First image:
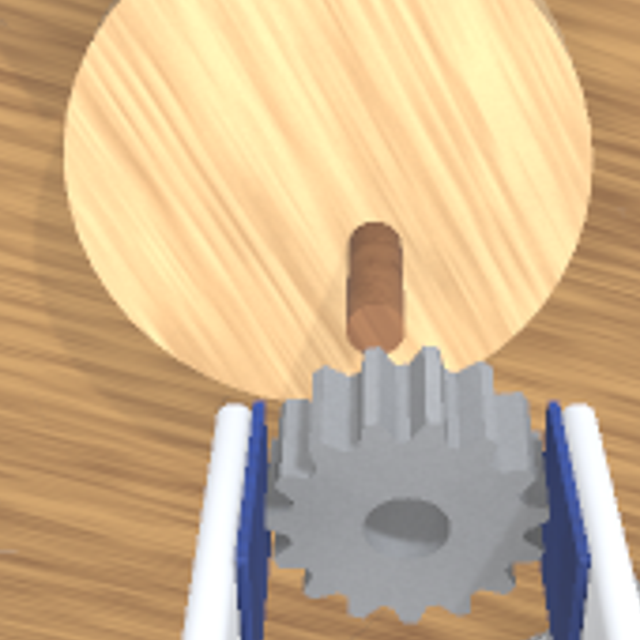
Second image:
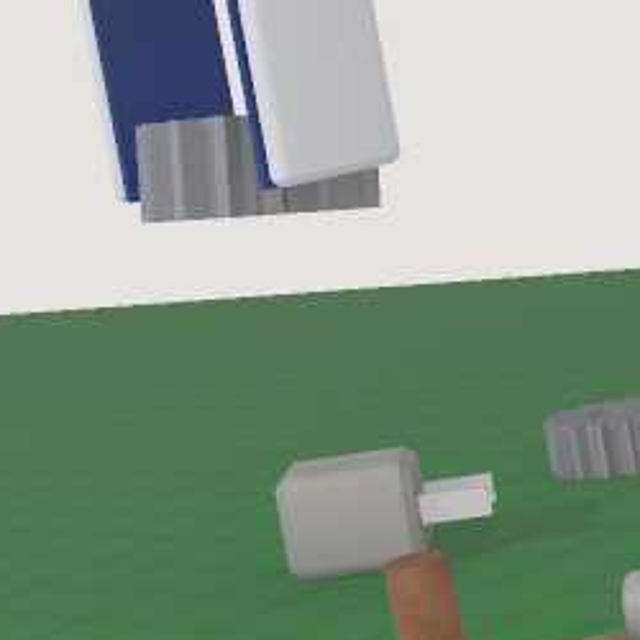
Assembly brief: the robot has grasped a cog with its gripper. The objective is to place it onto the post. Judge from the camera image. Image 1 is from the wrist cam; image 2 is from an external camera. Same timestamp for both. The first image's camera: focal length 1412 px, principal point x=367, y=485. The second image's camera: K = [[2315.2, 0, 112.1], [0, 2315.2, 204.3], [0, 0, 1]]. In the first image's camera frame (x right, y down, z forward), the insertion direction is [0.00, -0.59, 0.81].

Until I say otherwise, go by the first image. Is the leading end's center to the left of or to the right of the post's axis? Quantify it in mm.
Right, 3.6 mm
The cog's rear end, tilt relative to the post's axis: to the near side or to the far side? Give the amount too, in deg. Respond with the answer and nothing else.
Far side, 8°
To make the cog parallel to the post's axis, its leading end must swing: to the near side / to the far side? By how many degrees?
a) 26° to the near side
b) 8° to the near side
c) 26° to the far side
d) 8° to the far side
d
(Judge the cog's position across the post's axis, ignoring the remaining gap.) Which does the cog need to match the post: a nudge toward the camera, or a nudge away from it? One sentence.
It needs a nudge away from the camera.
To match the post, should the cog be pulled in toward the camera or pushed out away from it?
Pushed out
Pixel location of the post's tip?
x=375, y=330
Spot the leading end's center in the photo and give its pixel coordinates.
x=405, y=451
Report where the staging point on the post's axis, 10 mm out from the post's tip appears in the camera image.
x=376, y=364
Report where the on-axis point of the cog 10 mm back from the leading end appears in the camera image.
x=406, y=510
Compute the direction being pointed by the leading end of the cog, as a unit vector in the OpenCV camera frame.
[0.01, -0.69, 0.72]
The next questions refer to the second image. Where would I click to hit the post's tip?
x=416, y=559
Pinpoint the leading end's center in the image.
x=261, y=215
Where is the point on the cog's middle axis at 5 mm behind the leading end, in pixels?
x=258, y=178
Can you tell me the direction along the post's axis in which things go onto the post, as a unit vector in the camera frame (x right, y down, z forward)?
[0.19, 0.98, 0.05]
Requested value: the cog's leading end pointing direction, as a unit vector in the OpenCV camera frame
[0.07, 1.00, -0.01]
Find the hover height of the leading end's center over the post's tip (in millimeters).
50.7 mm
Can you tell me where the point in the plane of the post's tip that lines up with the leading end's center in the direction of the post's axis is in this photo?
x=329, y=582
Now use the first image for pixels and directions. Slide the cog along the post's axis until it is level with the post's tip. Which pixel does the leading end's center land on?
x=398, y=257
